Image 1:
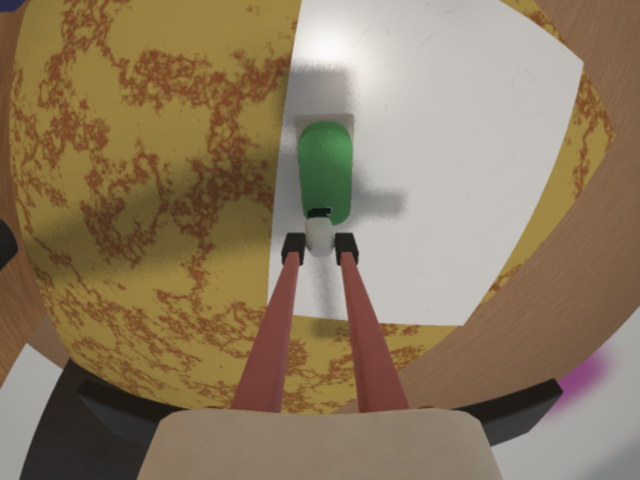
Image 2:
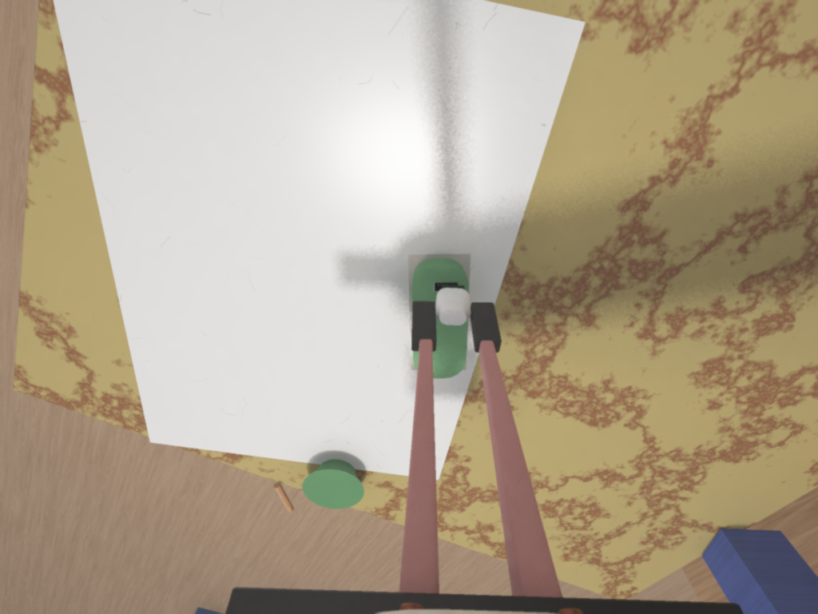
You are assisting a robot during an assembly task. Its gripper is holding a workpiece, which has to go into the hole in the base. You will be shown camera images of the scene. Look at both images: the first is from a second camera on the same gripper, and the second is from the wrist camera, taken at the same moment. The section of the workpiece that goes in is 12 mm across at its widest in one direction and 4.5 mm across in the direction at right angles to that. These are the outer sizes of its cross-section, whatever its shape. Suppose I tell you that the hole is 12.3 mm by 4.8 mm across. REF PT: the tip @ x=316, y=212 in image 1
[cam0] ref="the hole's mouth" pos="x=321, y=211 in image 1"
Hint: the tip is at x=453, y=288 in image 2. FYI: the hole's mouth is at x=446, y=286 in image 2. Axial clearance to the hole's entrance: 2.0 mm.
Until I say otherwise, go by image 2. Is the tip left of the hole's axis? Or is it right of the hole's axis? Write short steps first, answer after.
Tip at x=453, y=288, hole at x=446, y=286
Gap along the axis ≈ 2.0 mm
Pushed straight in, it lands at x=452, y=287
Its miss has a component of 6.3 px right
Scale that way ≈ 1.88 px/mm
Offset = 6.3 / 1.88 = 3.4 mm
Final answer: right

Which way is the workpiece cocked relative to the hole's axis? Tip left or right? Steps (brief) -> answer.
Tip at x=453, y=288
30 mm back along its center line: x=452, y=311
If it were straight, that would be at x=458, y=308
The difference has a component of 5.9 px left
At about 2.18 px/mm, that's 5.9 / 2.18 = 2.7 mm
Its tail end leans asin(2.7 / 30) = 5° that way, so its tip points right
Final answer: right

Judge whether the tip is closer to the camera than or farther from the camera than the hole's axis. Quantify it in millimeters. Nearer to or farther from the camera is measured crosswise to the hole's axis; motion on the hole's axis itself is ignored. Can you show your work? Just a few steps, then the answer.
Image 2: tip at x=453, y=288, hole at x=446, y=286
Image 1: tip at x=316, y=212, hole at x=321, y=211
Let g be the gap along the axis, d the offset away from image 2's camera, and s the offset to the right in image 2
s ≈ 3.4 mm
In image 2 it looks 1.8 mm out along the axis: 0.31 g + 0.95 d - 0.02 s = 1.8
In image 1 it looks 0.9 mm out along the axis: 0.61 g - 0.77 d + 0.2 s = 0.9
Solving: g = 2.0 mm, d = 1.3 mm
Final answer: farther, 1.3 mm

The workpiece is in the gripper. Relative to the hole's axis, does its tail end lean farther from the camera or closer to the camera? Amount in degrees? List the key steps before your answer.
Tip at x=453, y=288
30 mm back along its center line: x=452, y=311
If it were straight, that would be at x=458, y=308
The difference has a component of 1.3 px farther from the camera
At about 2.02 px/mm, that's 1.3 / 2.02 = 0.6 mm
Its tail end leans asin(0.6 / 30) = 1° that way, so its tip points closer to the camera
Final answer: farther, 1°
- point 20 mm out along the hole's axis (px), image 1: x=322, y=231
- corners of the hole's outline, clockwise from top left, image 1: x=312, y=208, x=331, y=208, x=331, y=213, x=312, y=214
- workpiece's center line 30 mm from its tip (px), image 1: x=320, y=243
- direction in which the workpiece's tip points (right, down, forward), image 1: [-0.08, -0.65, 0.75]
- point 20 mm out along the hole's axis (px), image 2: x=448, y=299
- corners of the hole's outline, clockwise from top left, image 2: x=434, y=282, x=457, y=282, x=457, y=290, x=434, y=291
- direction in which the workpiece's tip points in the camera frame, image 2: [0.11, -0.39, 0.92]
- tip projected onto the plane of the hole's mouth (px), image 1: x=316, y=210
